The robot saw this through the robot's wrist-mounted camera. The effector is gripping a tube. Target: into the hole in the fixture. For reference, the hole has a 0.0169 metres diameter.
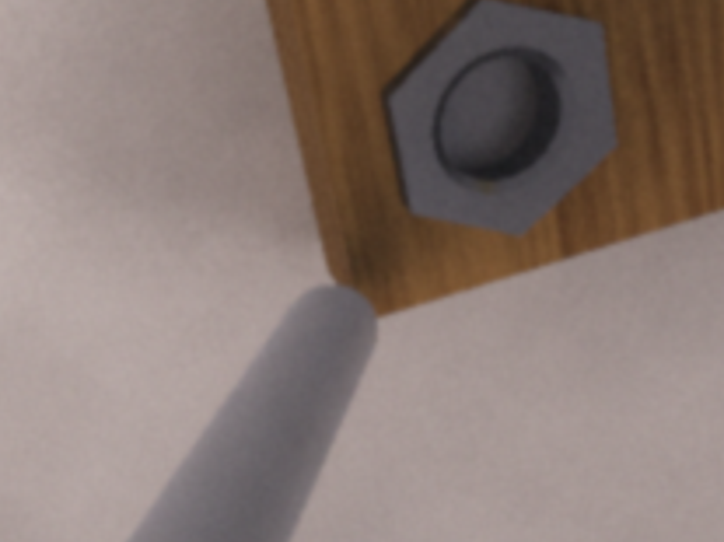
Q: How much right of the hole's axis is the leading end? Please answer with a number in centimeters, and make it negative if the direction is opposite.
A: -2.52
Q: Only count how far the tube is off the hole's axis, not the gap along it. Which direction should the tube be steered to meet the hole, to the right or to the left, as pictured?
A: It should be steered to the right.
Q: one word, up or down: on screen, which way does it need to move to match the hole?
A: up
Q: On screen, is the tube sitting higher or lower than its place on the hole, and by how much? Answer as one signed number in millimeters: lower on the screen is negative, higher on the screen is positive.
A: -25.0 mm
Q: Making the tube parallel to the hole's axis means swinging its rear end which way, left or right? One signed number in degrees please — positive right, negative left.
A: 17.0
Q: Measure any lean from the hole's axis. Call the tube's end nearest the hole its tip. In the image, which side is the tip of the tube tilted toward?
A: Right
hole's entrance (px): (503, 121)
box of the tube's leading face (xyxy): [281, 284, 378, 378]
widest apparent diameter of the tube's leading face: 97 px
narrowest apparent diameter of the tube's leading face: 93 px
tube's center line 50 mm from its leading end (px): (262, 452)
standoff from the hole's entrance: 2.23 cm
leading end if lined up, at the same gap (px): (550, 144)
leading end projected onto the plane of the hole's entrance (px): (306, 293)
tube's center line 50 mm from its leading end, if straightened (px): (402, 459)
